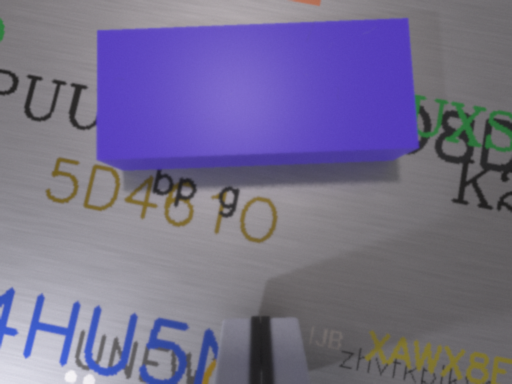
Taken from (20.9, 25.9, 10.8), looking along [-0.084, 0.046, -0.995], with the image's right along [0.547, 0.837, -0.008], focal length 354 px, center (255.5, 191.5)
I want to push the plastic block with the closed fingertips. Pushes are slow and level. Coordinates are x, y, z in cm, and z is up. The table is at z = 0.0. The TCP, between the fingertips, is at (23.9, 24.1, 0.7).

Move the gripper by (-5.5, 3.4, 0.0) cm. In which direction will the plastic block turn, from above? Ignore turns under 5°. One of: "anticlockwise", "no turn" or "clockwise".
no turn

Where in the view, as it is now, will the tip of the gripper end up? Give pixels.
(256, 121)

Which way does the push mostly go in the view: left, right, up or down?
up

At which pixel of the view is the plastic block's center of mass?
(255, 99)

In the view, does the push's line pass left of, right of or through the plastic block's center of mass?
Through it
